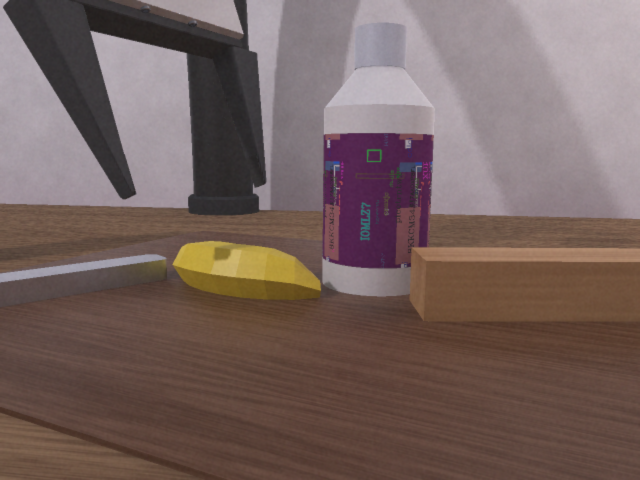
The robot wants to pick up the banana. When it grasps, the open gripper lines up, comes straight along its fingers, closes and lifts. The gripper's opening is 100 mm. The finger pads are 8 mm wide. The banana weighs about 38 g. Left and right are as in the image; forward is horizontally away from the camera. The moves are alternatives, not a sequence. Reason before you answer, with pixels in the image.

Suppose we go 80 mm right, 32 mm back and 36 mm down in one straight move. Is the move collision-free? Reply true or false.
Path of the gripper's tip: (204, 190) to (353, 268)
Height above the table: 54 mm to 18 mm
After 46 mm, a finger hits the bottle at (328, 215).
Answer: false

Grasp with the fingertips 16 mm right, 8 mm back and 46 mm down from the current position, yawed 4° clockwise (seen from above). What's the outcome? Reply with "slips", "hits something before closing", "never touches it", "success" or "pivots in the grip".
Open fingertips: (160, 297) and (290, 261)
Their height above the table: 8 mm
Way in: clear.
The fingers overlap it by 20 mm from their tips.
Width at the pads: 29 mm
Once gripped, the pads press on it about 5° from head-on.
Weight: about 38 g
Center of mass: (233, 269)
The pads can hold that.
Answer: success
